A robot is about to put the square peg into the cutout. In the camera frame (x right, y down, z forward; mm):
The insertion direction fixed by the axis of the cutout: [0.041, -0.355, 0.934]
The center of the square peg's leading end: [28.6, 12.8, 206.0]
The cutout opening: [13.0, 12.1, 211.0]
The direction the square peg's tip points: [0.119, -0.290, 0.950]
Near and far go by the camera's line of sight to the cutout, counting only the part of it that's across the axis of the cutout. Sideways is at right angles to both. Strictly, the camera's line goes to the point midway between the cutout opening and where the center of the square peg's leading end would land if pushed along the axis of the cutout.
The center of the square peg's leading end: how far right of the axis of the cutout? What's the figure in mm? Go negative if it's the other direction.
15.8
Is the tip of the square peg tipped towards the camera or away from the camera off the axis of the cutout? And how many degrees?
4° away
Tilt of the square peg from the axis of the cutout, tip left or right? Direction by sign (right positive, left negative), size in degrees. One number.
4
